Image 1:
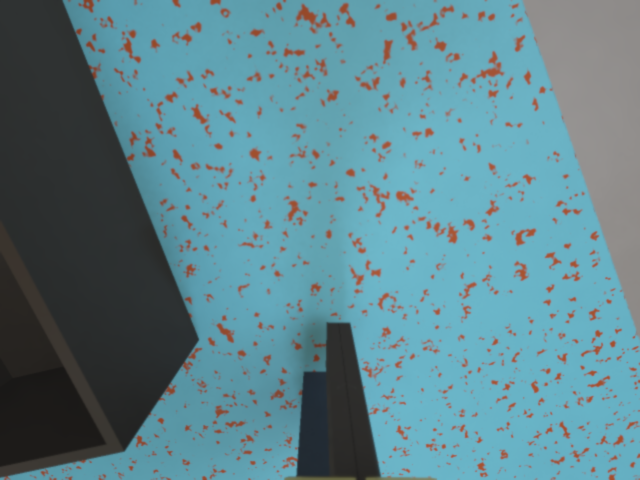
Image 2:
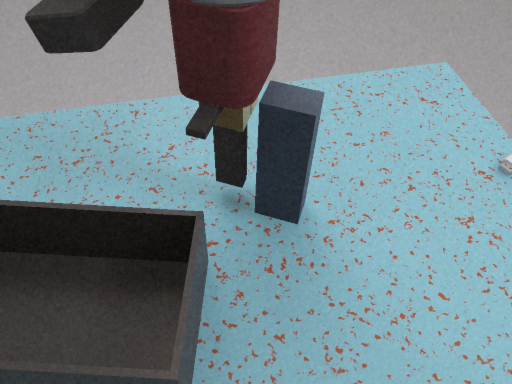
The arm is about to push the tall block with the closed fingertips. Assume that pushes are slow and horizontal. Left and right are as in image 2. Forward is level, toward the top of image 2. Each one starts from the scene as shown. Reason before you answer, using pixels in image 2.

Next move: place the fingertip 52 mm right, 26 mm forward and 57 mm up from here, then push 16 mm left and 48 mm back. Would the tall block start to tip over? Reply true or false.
Center of mass: [285, 159]
Path: [302, 103] to [284, 149]
The push is 70 mm up, and the edge of the base is 12 mm past the center of mass.
Tipping takes table friction over about 0.2, and most tables have more.
Answer: true

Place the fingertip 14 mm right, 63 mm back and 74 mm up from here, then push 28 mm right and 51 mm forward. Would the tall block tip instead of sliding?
Center of mass: [285, 159]
Path: [249, 178] to [293, 119]
The push is 86 mm up, and the edge of the base is 12 mm past the center of mass.
Tipping takes table friction over about 0.1, and most tables have more.
Answer: Yes.

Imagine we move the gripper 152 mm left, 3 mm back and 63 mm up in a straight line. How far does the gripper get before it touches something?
Path of the gripper's tip: [231, 179] to [3, 117]
Height above the table: 12 mm to 75 mm
Nothing is in the way.
Answer: All the way
